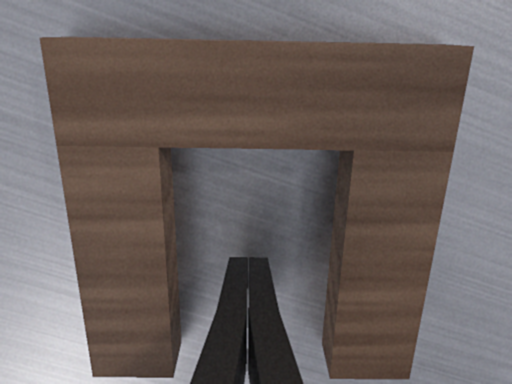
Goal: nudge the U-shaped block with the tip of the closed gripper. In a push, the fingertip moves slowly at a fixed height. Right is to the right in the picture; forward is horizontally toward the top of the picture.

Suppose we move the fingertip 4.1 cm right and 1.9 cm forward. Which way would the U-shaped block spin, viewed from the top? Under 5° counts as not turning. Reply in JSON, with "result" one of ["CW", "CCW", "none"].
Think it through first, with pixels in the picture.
The push goes from (248, 288) to (415, 221).
In the picture, it goes mostly right.
The center of mass is at (255, 200).
The push's line passes below the center of mass.
Pushing right, below the center of mass, turns it counterclockwise.
Answer: {"result": "CCW"}

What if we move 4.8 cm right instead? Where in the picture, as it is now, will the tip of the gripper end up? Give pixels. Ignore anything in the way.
(432, 287)

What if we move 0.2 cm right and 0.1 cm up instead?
(256, 291)
